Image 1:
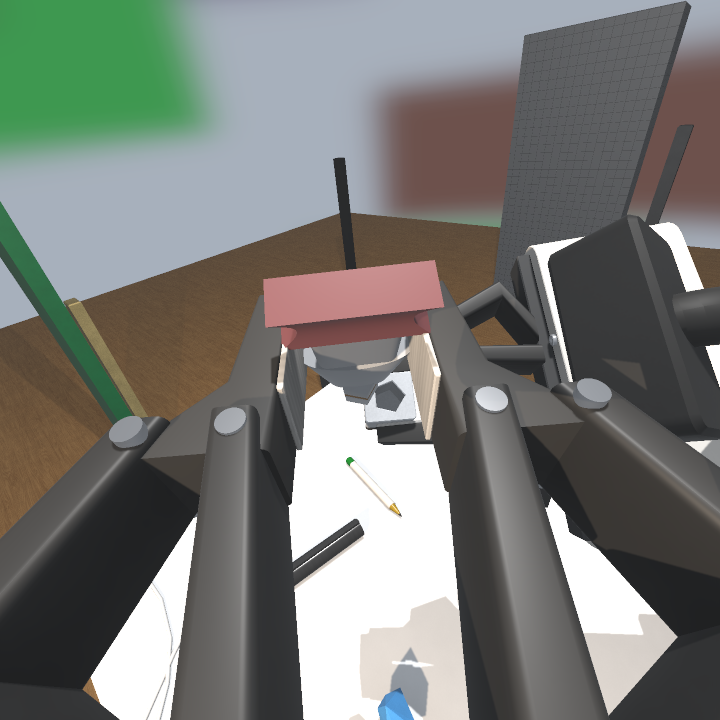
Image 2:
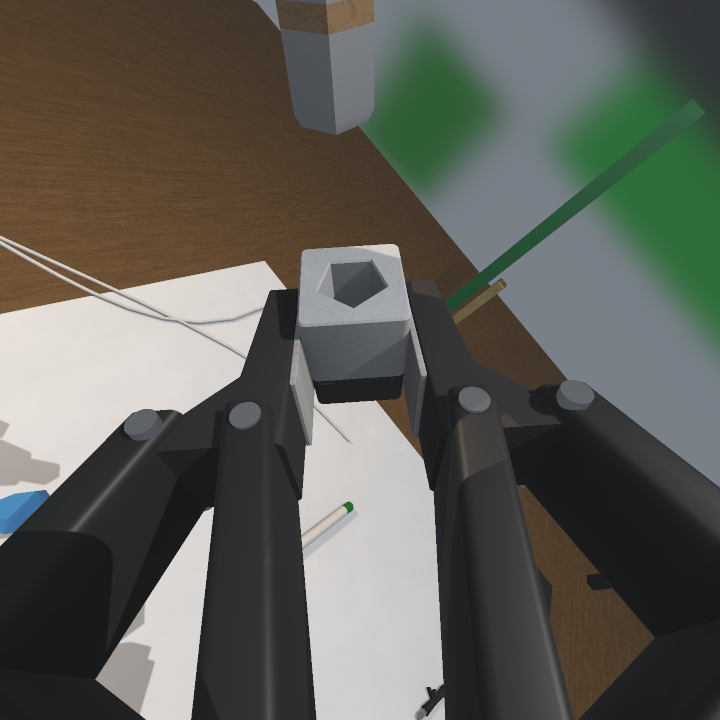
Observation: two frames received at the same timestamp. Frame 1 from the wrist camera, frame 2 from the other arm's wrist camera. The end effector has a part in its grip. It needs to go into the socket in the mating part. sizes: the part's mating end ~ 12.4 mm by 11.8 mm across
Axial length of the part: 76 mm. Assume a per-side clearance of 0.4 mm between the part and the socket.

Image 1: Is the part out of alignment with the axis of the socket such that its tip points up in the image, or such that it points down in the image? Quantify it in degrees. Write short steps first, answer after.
Tip at (359, 389)
50 mm back along its center line: (356, 345)
If it were straight, that would be at (356, 345)
The difference has a component of 0.0 px down in the image
At about 4.08 px/mm, that's 0.0 / 4.08 = 0.0 mm
Its back end leans asin(0.0 / 50) = 0° that way
Answer: 0°
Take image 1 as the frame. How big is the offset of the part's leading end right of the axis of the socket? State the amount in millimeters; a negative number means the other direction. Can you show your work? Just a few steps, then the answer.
Tip at (359, 389), socket at (388, 396)
Gap along the axis ≈ 23.6 mm
Pushed straight in, it lands at (360, 401)
Its miss has a component of 28.2 px left
Scale that way ≈ 2.32 px/mm
Offset = 28.2 / 2.32 = 12.2 mm
Answer: -12.2
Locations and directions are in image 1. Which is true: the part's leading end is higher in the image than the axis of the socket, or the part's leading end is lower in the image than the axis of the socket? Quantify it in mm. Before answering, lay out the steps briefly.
Tip at (359, 389), socket at (388, 396)
Gap along the axis ≈ 23.6 mm
Pushed straight in, it lands at (360, 401)
Its miss has a component of 4.6 px down in the image
Scale that way ≈ 2.3 px/mm
Offset = 4.6 / 2.3 = 2.0 mm
Answer: Lower, 2.0 mm
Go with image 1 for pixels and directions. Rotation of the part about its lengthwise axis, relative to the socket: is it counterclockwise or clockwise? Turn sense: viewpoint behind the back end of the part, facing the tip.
Counterclockwise
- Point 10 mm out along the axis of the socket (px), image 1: (390, 391)
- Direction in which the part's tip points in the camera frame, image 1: [0.02, 0.29, 0.96]
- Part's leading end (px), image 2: (334, 119)
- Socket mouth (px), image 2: (351, 280)
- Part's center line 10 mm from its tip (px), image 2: (327, 38)
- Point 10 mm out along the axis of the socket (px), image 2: (348, 237)
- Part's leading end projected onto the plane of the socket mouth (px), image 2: (344, 241)
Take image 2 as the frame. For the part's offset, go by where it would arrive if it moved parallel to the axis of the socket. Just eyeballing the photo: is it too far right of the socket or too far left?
It's too far left.
